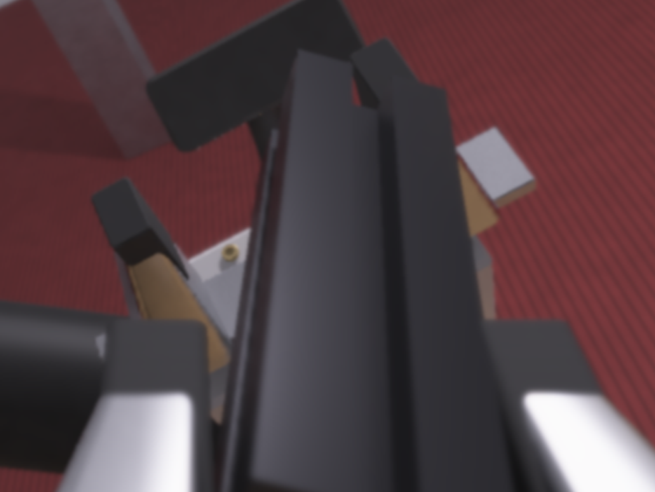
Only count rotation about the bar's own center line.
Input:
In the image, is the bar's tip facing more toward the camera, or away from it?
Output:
away
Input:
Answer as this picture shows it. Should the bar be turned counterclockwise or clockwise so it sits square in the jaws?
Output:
counterclockwise
